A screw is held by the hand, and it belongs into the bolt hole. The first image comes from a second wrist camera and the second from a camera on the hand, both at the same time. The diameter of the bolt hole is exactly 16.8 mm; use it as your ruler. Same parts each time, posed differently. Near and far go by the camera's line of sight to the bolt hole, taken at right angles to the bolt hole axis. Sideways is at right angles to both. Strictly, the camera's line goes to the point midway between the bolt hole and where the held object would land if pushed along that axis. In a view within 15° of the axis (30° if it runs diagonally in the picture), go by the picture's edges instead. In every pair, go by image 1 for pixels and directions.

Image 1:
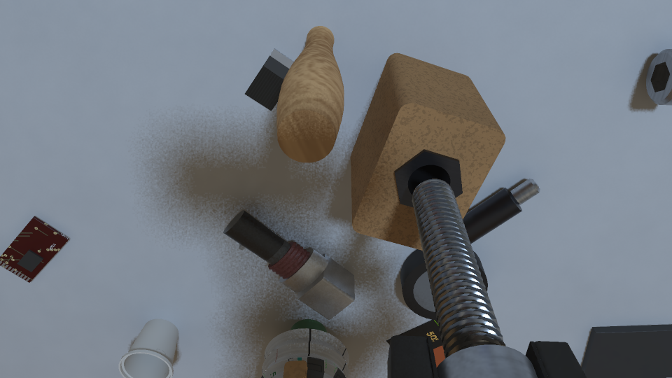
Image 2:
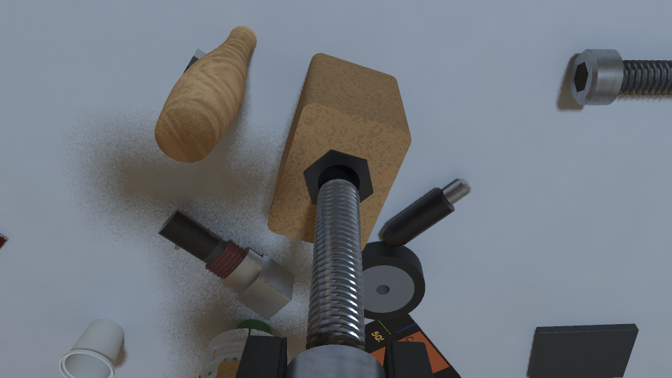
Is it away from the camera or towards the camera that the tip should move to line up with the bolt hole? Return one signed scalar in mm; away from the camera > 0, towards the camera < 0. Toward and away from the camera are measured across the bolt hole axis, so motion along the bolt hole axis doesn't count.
0.0
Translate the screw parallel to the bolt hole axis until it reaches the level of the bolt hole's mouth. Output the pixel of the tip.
[429, 183]

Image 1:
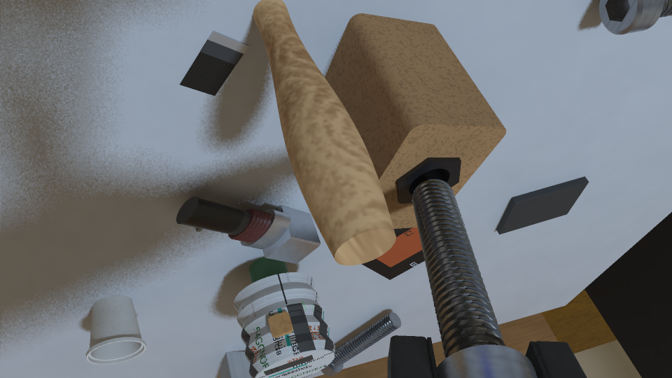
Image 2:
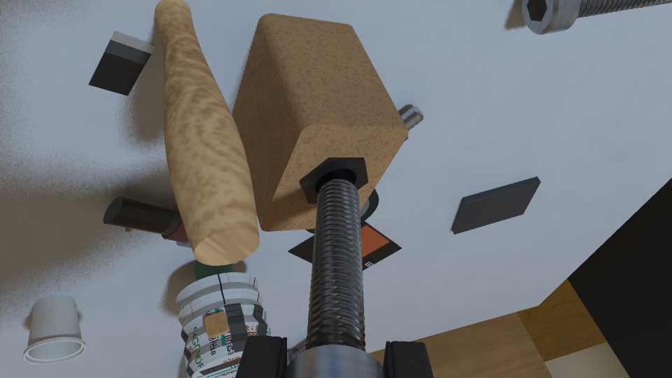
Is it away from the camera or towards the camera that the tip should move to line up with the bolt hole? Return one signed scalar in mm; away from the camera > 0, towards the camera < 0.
-2.1
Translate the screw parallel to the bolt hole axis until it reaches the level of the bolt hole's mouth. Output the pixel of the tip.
[427, 186]

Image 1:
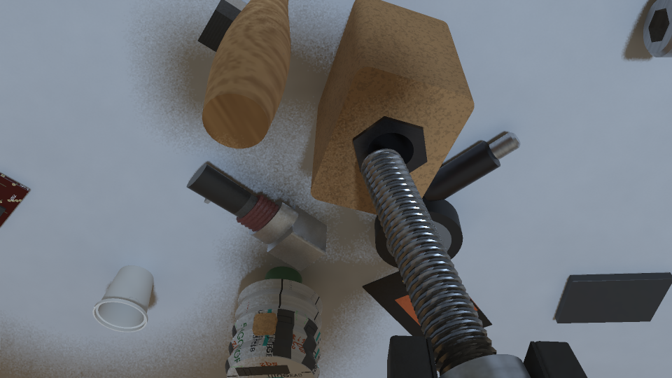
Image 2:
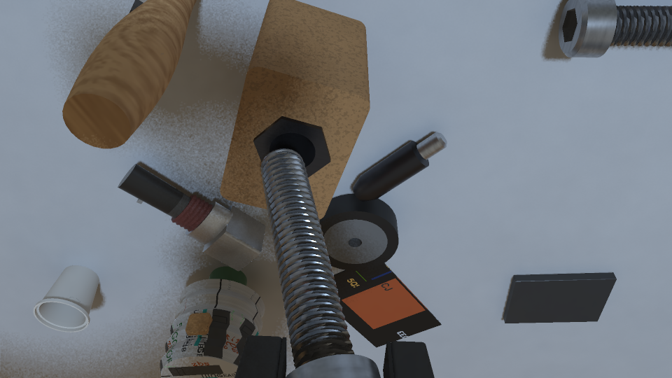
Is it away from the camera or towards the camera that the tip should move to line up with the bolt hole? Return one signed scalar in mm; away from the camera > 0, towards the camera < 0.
-1.9
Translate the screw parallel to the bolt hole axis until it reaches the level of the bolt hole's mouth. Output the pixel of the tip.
[380, 156]

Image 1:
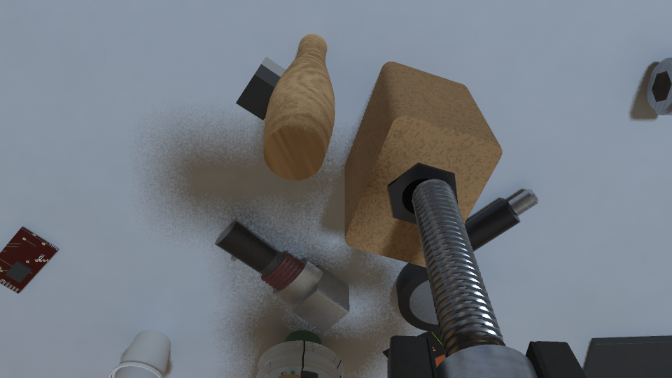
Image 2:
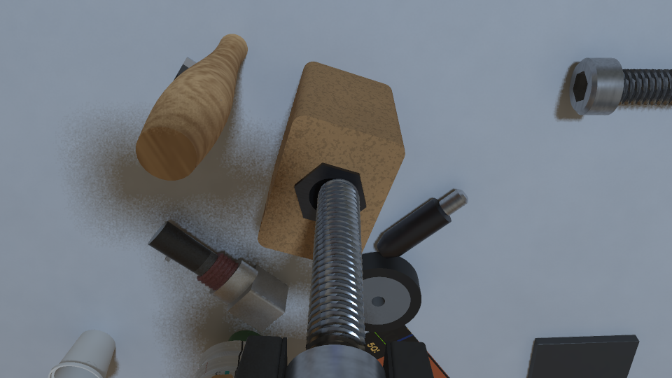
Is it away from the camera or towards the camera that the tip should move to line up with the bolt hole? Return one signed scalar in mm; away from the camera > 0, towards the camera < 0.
+0.5
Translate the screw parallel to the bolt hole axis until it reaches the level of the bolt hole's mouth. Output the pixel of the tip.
[432, 194]

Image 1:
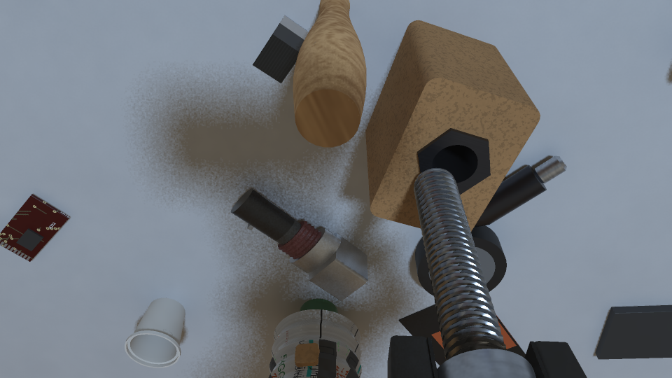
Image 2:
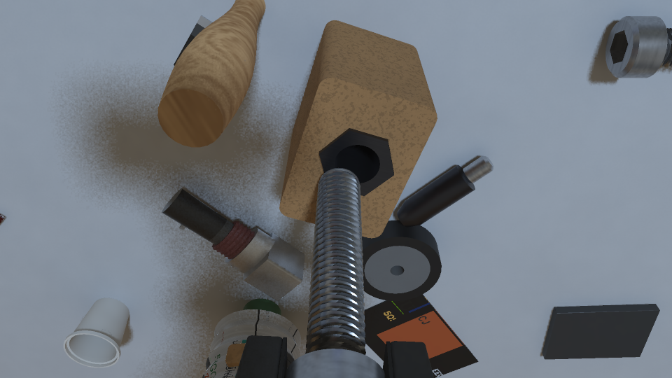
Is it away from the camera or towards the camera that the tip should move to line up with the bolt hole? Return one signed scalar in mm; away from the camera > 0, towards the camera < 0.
-6.0
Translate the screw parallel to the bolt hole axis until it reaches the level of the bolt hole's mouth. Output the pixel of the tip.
[434, 184]

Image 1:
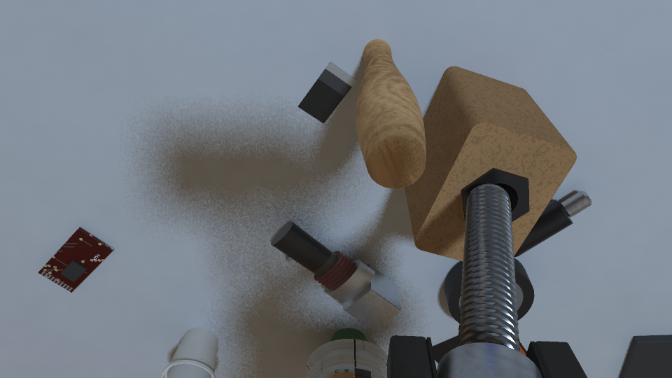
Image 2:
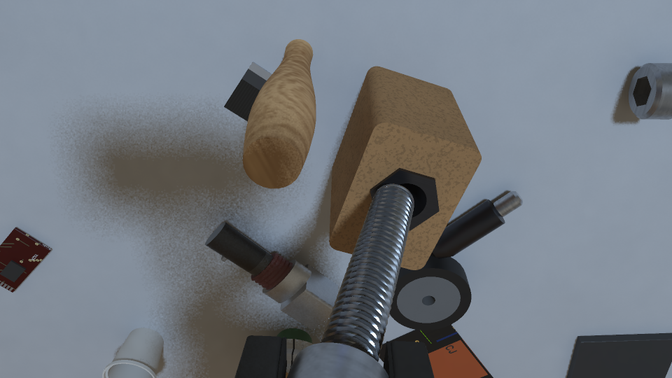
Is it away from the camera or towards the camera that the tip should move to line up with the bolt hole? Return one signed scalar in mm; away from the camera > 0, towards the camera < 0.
+6.3
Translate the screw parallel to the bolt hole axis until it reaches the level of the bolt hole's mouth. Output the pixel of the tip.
[484, 192]
